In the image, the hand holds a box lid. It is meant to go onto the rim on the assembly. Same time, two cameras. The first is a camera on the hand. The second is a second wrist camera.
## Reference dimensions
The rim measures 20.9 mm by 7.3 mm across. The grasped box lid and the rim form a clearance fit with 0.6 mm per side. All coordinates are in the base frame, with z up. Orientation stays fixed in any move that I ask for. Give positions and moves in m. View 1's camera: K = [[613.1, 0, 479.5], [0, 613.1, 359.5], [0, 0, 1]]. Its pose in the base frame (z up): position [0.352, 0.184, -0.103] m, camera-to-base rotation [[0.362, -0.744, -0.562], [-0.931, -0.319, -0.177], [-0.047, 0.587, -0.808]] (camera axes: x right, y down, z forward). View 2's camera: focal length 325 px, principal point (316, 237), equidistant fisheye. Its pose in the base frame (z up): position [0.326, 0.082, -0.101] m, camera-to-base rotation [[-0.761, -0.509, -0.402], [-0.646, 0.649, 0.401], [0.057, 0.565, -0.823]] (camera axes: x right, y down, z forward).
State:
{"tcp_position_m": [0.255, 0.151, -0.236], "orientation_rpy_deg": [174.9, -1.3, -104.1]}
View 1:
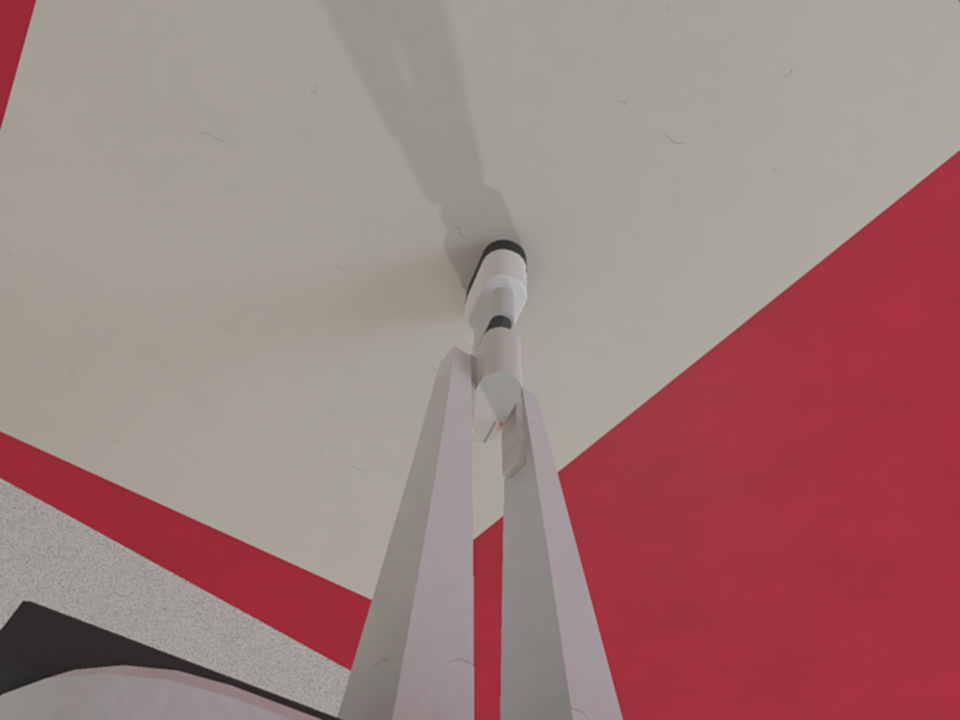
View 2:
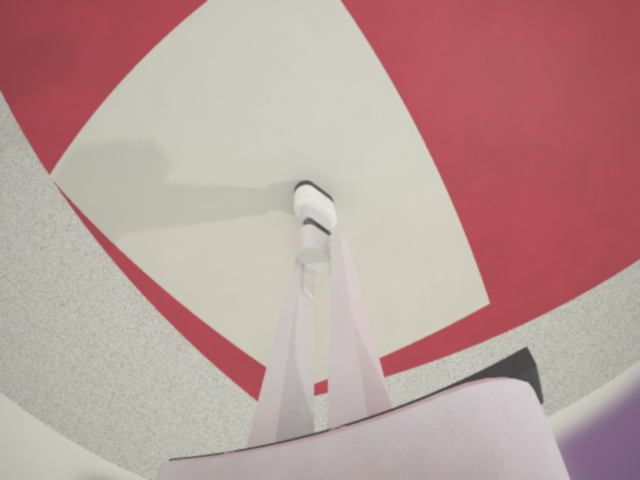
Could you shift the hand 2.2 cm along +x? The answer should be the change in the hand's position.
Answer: [0.022, 0.000, 0.000]
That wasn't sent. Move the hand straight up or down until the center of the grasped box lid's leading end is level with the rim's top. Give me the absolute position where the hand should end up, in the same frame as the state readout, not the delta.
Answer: [0.255, 0.151, -0.246]
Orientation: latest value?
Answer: [174.9, -1.3, -104.1]
